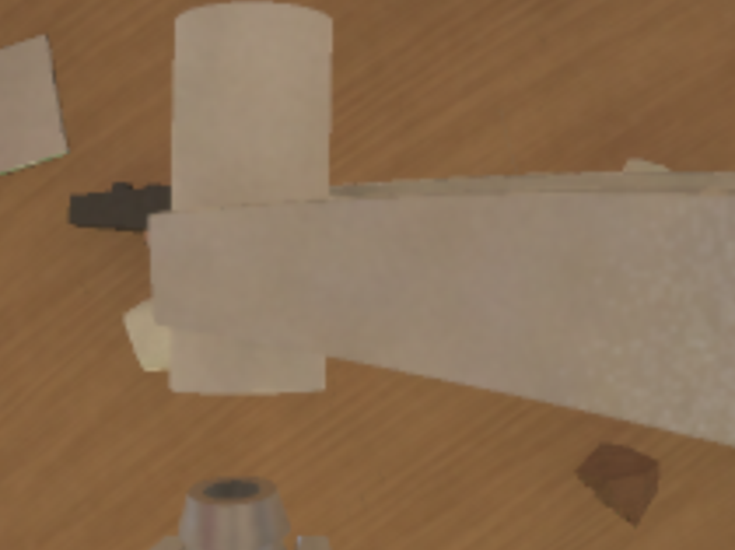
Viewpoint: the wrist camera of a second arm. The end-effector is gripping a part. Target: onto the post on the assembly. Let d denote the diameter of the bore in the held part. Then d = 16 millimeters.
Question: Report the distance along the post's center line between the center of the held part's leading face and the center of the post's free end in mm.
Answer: 13.0 mm
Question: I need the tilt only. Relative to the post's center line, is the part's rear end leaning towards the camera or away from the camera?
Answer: Away
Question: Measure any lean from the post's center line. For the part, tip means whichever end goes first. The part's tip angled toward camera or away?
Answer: toward
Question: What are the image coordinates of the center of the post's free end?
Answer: [232, 490]
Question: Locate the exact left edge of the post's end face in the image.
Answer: [187, 492]
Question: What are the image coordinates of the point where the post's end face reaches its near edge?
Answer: [232, 505]
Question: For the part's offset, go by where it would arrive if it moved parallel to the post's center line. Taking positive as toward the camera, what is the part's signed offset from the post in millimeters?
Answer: -3.3 mm
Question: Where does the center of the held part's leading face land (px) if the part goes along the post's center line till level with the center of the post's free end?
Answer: [251, 481]
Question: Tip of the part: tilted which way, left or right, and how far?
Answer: 2.4° to the left
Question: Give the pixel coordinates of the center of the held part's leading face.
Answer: [247, 389]
